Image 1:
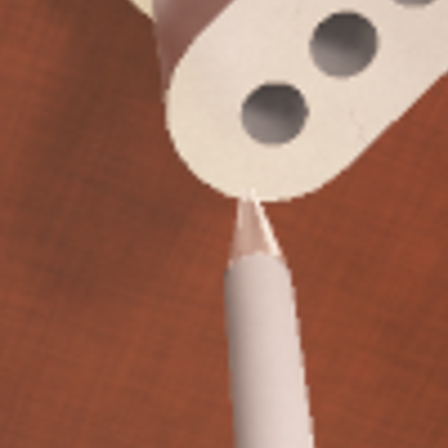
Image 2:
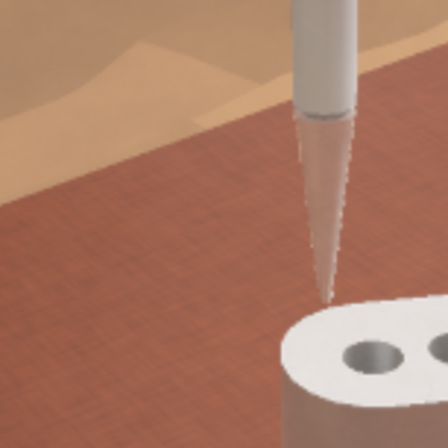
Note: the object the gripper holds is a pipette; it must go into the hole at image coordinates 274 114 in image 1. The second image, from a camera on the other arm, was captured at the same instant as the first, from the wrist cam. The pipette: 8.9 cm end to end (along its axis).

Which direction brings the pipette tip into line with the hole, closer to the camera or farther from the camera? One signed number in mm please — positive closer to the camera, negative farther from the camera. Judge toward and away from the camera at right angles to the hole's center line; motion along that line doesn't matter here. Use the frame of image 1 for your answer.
4.3

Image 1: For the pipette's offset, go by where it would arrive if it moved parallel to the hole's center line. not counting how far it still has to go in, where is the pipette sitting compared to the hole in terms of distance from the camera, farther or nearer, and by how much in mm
farther, 4.3 mm

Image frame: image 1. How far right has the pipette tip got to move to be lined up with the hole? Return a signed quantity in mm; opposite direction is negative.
4.9

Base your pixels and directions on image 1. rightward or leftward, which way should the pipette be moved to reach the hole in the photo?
rightward

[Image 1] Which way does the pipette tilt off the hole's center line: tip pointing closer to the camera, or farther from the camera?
farther

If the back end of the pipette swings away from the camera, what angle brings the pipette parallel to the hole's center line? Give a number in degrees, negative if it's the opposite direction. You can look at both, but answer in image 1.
3

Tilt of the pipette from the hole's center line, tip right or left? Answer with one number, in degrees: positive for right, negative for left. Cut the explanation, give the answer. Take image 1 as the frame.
2

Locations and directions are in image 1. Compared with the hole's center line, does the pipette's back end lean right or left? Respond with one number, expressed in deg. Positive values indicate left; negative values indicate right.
2
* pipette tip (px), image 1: (248, 192)
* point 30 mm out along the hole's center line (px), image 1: (303, 234)
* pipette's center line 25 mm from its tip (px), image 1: (258, 290)
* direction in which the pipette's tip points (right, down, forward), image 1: [0.01, -0.57, 0.82]
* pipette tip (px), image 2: (325, 299)
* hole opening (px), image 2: (373, 357)
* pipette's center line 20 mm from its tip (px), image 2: (324, 136)
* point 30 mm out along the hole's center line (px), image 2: (381, 127)
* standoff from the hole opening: 9.3 mm
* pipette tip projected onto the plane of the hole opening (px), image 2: (324, 365)
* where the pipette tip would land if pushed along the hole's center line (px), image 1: (240, 157)
